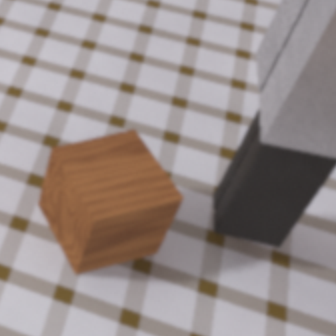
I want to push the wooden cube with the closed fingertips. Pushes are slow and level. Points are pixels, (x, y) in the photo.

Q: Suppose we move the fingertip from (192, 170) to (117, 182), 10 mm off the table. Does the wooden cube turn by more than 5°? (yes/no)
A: yes

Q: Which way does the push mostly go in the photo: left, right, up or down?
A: left
